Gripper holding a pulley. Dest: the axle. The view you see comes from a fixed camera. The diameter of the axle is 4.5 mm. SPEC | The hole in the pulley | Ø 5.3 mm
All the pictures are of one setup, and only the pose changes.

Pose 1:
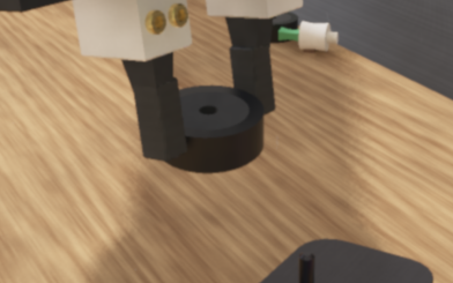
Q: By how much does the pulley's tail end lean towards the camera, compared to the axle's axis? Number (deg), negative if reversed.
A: 7

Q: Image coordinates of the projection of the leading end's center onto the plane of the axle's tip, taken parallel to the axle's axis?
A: [212, 229]

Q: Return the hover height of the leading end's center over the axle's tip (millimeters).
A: 26.9

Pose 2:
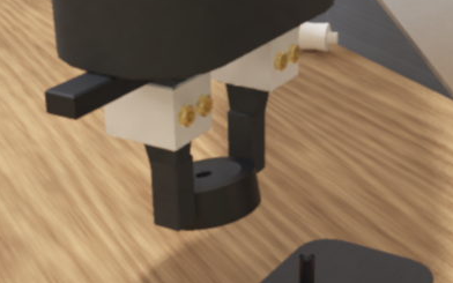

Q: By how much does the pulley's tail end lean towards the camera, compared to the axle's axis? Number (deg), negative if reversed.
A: -7

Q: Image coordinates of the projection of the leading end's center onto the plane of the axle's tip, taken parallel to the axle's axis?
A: [211, 219]

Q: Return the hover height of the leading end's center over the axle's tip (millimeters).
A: 3.2

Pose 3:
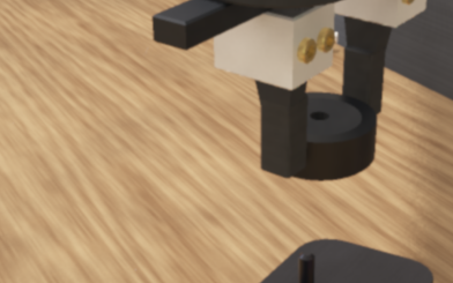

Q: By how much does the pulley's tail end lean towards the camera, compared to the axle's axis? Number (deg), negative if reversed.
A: 4

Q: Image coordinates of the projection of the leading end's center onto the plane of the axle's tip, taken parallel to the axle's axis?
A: [316, 247]

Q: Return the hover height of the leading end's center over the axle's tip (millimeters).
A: 29.2

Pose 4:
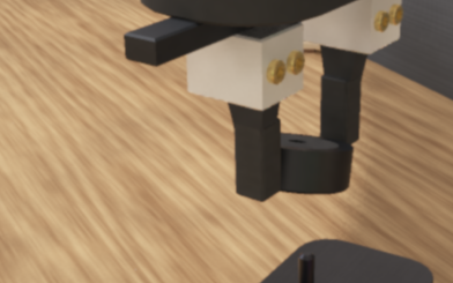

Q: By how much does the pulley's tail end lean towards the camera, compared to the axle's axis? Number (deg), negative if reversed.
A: -15

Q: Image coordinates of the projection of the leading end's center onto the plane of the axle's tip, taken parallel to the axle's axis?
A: [293, 248]

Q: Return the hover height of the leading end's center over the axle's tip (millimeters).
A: 20.8

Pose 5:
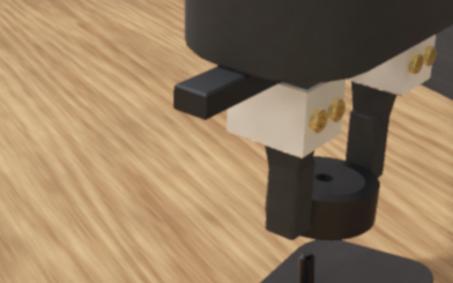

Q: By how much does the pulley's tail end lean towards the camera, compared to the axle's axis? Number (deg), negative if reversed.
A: -2

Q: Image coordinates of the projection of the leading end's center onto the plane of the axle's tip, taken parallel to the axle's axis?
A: [318, 250]

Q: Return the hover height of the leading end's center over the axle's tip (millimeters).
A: 11.3

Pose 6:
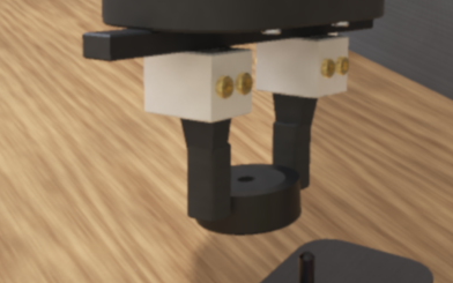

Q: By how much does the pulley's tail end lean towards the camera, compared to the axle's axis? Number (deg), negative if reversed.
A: -8

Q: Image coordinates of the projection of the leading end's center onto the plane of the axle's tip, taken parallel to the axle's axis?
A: [248, 233]

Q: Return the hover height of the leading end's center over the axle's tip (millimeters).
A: 5.4

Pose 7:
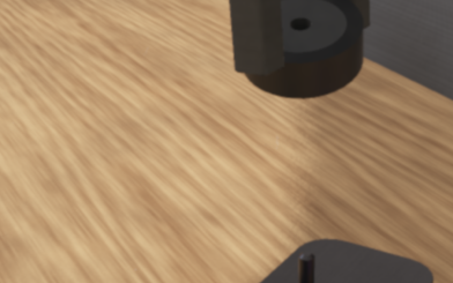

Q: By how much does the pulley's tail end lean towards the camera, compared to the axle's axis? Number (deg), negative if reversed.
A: 20

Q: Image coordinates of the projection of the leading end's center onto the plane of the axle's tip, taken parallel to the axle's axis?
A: [300, 259]

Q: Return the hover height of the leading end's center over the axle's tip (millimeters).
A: 58.1

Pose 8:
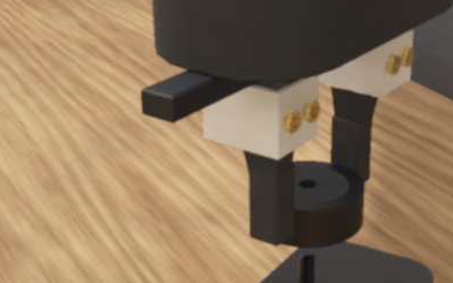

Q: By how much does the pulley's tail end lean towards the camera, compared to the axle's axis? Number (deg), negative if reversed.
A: 0

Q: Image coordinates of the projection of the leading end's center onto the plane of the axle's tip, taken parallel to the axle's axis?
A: [307, 253]

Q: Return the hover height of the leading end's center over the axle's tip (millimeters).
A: 10.2
